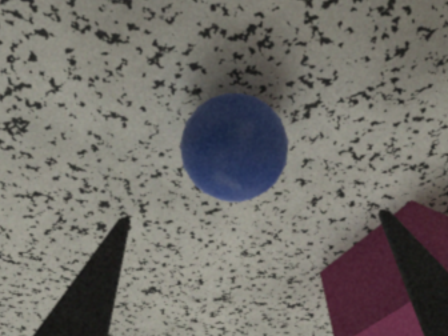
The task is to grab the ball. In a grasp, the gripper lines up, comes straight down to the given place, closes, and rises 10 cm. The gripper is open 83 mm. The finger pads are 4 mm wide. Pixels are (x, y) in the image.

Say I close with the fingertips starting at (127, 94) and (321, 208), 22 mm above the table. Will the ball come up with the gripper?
Yes.
